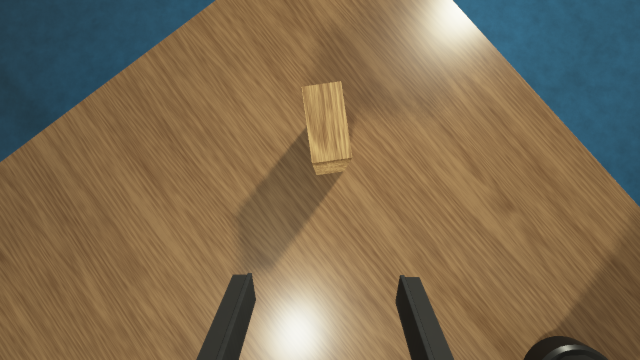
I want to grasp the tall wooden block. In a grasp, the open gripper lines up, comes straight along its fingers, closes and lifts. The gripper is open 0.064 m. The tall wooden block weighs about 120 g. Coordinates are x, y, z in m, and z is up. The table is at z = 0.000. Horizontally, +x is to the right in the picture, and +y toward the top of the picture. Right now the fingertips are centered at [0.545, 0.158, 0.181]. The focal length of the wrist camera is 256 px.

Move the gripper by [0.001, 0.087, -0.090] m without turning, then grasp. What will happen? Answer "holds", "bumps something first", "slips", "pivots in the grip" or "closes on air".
holds

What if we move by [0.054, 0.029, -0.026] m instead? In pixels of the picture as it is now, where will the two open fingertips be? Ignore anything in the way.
[365, 217] and [482, 218]

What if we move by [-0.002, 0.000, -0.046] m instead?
[271, 262] and [373, 263]

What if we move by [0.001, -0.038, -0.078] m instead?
[284, 303] and [370, 304]

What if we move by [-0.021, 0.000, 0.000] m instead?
[208, 285] and [349, 287]
